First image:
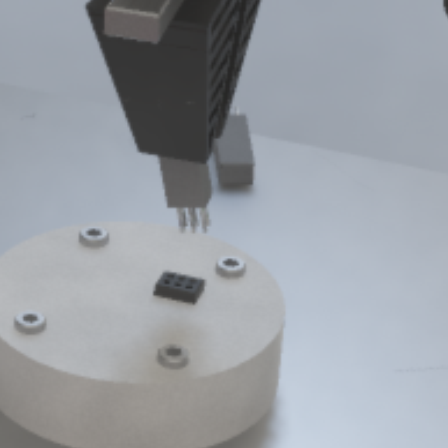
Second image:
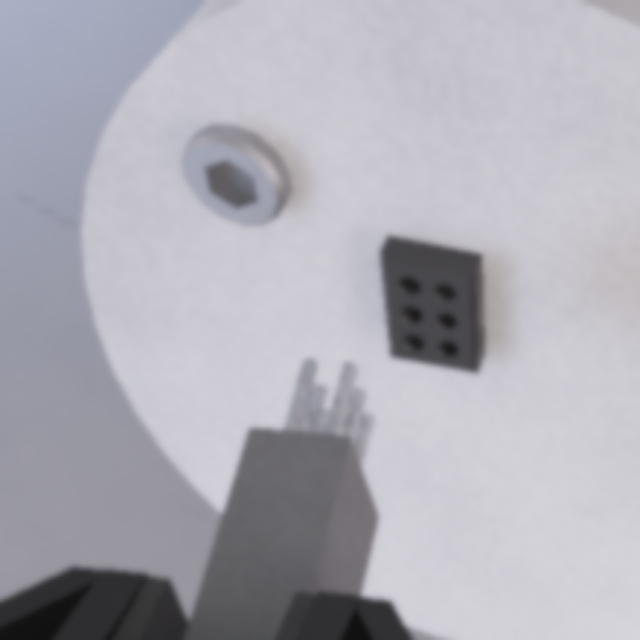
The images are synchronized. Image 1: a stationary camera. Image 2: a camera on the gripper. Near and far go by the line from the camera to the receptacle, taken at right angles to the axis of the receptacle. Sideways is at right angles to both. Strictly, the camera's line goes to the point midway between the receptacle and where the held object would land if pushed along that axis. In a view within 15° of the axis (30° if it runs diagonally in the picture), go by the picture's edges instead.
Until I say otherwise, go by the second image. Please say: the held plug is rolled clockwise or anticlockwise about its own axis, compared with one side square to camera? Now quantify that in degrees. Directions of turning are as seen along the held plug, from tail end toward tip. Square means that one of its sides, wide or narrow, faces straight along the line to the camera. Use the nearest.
21 deg anticlockwise
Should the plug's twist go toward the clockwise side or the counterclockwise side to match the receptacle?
clockwise
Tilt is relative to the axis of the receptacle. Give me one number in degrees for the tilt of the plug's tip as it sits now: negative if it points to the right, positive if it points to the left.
+7°
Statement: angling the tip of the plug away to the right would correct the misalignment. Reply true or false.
true
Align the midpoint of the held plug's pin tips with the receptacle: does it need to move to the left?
No
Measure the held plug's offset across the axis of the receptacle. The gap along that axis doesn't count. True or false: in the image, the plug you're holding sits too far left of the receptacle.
True
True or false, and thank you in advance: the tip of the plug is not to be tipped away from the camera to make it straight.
False
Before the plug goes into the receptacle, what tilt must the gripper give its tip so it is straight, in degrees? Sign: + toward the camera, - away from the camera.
-10°
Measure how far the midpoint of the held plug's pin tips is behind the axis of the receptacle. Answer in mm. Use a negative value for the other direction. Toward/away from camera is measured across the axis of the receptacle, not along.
-0.6
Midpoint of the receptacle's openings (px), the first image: [179, 281]
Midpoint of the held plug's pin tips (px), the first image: [195, 228]
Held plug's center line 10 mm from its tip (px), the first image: [188, 189]
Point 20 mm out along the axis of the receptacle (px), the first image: [185, 203]
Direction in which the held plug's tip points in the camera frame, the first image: [0.22, 0.86, 0.46]
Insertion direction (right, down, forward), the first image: [0.01, 0.86, 0.51]
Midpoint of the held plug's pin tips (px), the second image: [340, 390]
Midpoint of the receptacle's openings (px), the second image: [429, 319]
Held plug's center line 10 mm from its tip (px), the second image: [308, 508]
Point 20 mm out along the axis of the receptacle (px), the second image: [357, 491]
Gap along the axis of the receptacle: 12.3 mm
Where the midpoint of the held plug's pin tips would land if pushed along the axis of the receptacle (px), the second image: [387, 290]
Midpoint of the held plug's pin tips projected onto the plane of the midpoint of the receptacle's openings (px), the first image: [192, 276]
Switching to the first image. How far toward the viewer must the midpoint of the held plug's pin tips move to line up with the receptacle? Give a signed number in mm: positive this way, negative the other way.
2.4
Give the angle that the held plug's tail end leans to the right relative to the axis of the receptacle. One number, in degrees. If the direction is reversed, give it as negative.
-12
